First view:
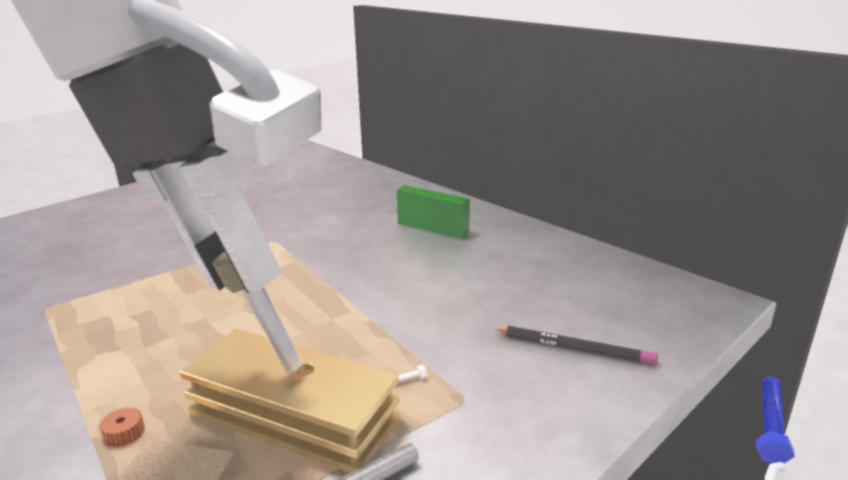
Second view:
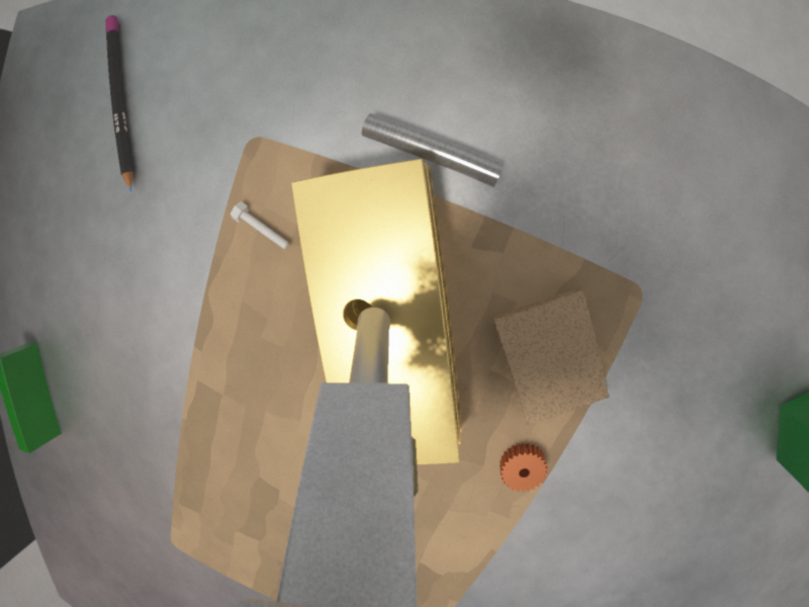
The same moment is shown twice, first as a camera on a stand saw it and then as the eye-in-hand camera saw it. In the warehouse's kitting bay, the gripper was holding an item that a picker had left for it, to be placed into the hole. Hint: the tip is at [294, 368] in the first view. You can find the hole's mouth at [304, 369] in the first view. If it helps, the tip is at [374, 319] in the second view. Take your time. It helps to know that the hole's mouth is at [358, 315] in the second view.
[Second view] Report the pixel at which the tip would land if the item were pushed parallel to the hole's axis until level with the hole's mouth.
[377, 315]
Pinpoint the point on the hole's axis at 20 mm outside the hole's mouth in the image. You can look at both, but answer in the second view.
[345, 327]
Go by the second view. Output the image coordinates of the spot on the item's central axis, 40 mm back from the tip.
[369, 378]
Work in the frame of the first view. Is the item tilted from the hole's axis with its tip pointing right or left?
right
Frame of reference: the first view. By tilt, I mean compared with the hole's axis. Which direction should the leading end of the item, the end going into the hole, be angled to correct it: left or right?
left
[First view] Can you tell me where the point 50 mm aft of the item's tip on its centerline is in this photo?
[262, 307]
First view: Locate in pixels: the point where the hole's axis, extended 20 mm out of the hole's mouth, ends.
[301, 345]
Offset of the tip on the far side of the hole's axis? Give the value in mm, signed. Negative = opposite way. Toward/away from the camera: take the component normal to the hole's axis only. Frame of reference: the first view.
-5.8
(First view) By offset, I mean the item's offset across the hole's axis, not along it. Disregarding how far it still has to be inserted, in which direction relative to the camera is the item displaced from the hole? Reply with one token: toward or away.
toward
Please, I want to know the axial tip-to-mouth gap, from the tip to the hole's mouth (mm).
6.5 mm
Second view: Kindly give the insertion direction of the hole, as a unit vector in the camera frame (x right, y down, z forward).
[0.16, -0.22, 0.96]
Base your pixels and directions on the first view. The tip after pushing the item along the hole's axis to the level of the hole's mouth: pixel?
[295, 375]
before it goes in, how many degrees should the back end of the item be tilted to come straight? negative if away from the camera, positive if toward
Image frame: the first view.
+5.8°
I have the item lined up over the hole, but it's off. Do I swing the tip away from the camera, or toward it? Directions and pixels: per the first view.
Away from the camera.
